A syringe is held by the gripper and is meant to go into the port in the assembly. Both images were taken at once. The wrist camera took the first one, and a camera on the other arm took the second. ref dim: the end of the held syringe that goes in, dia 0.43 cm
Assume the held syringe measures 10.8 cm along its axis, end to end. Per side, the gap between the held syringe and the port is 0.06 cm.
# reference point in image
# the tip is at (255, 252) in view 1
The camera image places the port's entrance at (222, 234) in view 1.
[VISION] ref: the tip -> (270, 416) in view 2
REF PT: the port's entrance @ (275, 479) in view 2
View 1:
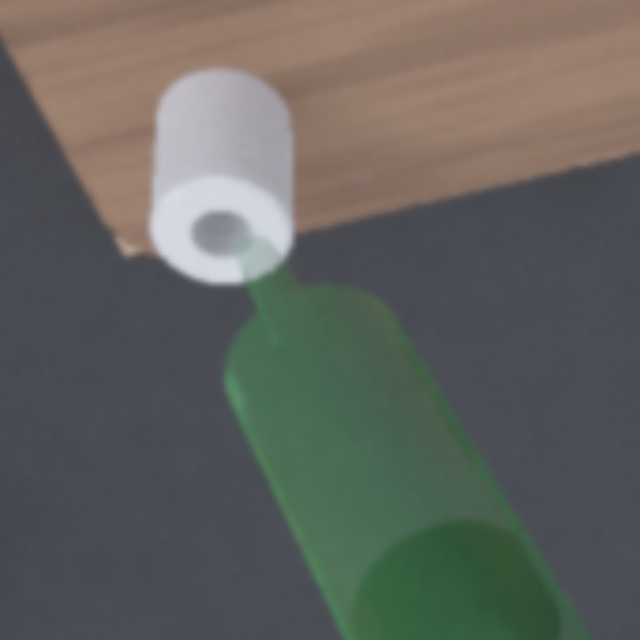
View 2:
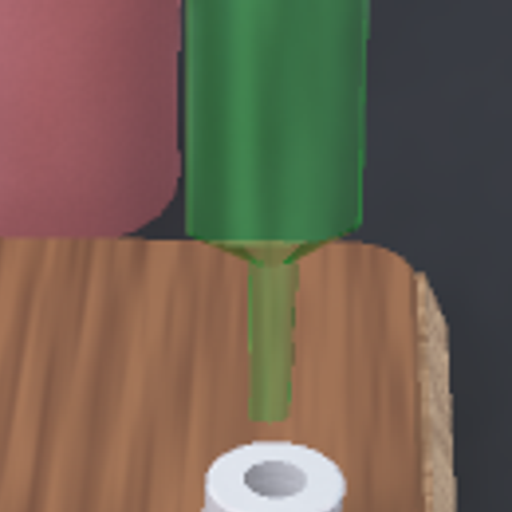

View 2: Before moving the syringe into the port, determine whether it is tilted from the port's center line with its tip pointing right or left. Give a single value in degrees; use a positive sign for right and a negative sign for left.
5

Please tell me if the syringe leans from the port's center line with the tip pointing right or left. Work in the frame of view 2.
right

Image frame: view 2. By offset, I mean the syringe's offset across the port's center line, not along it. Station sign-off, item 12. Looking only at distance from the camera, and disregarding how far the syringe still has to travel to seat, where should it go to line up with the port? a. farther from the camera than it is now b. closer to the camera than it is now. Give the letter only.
b

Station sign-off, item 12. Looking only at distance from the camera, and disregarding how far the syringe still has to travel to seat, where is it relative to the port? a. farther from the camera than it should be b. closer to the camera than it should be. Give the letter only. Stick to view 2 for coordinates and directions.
a

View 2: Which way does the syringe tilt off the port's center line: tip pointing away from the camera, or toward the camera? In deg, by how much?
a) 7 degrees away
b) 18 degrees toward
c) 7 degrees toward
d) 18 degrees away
b

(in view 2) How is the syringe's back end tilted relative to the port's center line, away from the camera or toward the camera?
away
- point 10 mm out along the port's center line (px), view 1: (220, 312)
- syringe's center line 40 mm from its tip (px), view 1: (408, 532)
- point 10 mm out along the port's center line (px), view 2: (285, 389)
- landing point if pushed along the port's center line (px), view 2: (265, 456)
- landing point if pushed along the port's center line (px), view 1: (255, 218)

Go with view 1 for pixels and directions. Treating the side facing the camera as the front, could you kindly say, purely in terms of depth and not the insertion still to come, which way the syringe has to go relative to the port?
Toward the back

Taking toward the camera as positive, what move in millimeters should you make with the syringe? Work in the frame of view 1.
-2 mm
